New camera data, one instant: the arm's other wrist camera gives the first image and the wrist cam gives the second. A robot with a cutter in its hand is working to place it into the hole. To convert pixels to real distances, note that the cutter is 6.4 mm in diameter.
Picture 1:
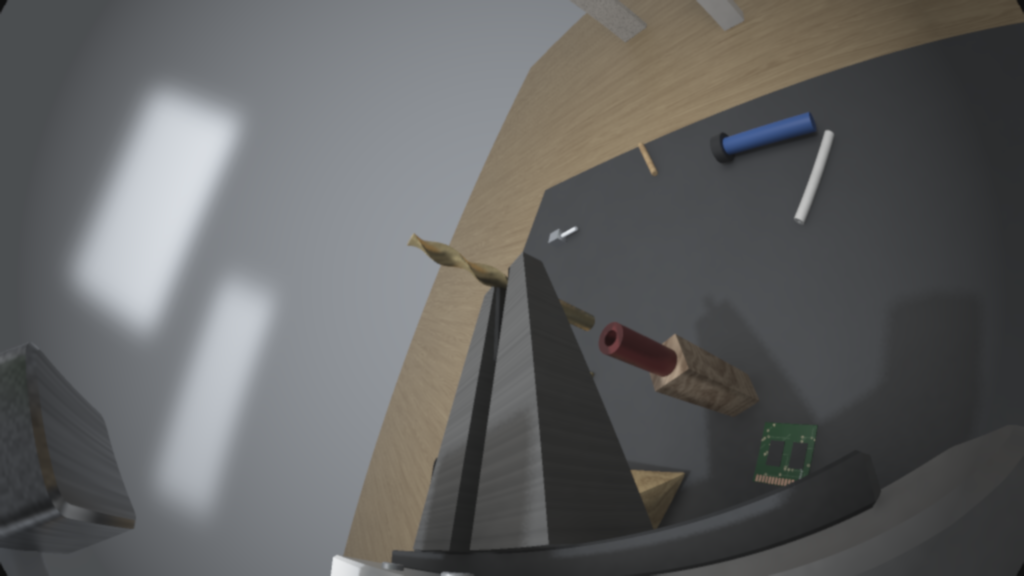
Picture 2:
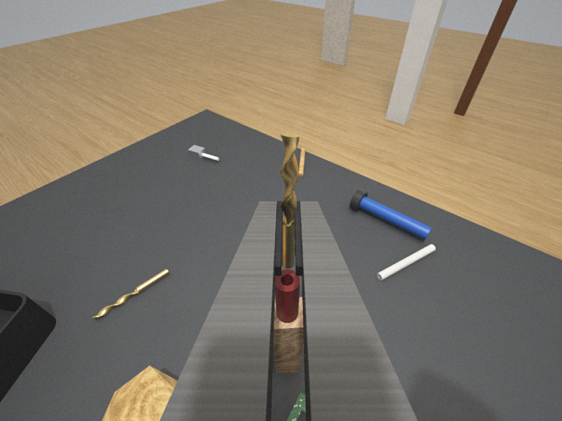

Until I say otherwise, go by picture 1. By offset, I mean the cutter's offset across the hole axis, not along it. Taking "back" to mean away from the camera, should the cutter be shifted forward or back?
forward
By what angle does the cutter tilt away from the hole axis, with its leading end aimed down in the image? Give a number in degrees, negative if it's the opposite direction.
0
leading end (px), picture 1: (590, 323)
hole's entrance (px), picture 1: (610, 338)
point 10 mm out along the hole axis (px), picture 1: (591, 329)
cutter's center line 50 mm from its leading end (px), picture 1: (470, 267)
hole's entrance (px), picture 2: (287, 280)
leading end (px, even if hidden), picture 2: (287, 264)
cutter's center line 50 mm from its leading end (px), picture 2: (289, 184)
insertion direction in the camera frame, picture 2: [0.00, 0.70, 0.72]
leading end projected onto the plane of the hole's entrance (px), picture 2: (287, 275)
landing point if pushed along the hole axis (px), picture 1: (609, 332)
